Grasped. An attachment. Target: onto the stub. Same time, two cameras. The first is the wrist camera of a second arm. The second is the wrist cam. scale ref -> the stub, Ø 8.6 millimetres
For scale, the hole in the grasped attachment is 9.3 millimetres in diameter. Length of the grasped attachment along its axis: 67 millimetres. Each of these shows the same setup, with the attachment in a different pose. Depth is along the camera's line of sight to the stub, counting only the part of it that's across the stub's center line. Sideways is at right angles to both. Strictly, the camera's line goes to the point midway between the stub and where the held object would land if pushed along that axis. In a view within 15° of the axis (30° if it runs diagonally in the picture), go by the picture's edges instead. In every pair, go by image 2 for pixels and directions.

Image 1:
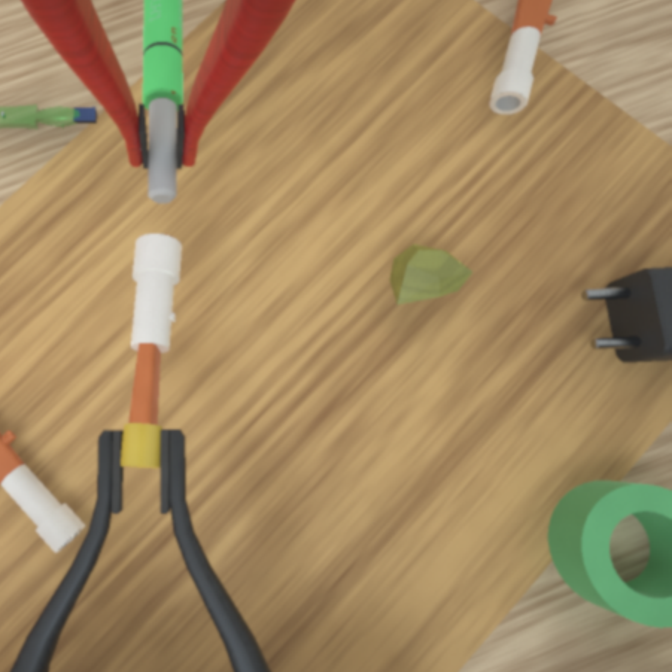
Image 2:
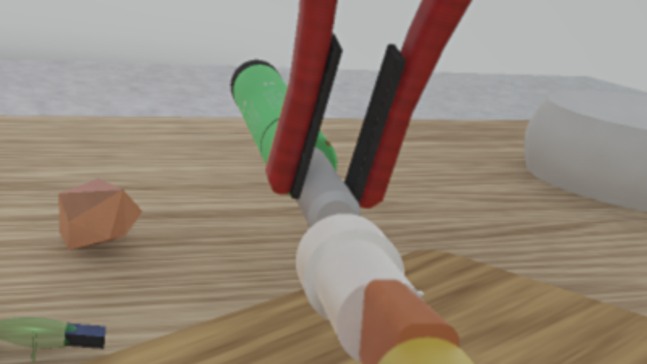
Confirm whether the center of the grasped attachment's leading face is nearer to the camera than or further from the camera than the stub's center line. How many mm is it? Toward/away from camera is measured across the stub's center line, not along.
Further, 1.0 mm

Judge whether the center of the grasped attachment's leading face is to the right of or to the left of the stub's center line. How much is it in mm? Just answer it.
Left, 2.2 mm
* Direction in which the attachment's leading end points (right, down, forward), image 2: [0.03, -0.30, 0.95]

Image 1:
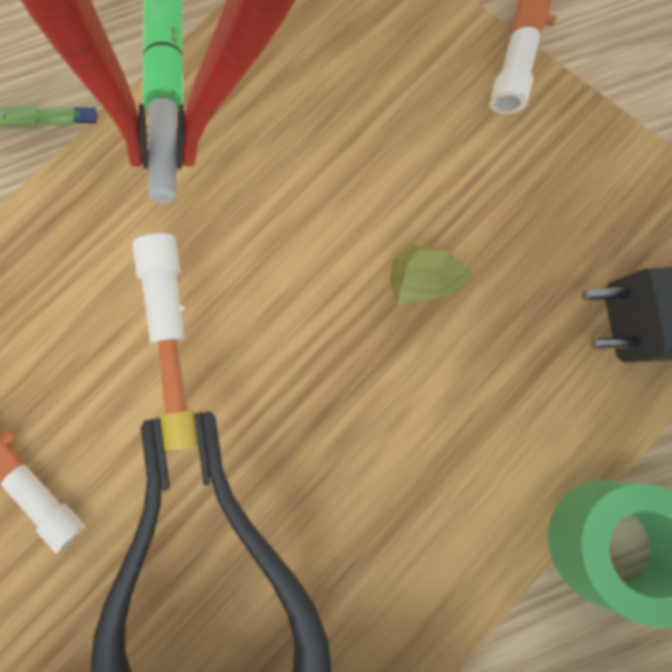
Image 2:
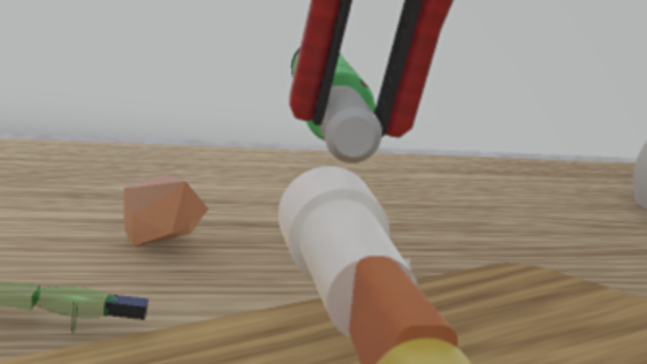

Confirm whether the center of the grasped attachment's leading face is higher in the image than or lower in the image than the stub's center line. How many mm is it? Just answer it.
Lower, 9.7 mm

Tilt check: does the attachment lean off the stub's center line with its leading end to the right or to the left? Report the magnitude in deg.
Left, 7 degrees

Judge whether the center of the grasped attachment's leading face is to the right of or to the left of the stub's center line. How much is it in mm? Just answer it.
Left, 4.4 mm
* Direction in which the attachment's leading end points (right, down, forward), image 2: [-0.02, -0.42, 0.91]
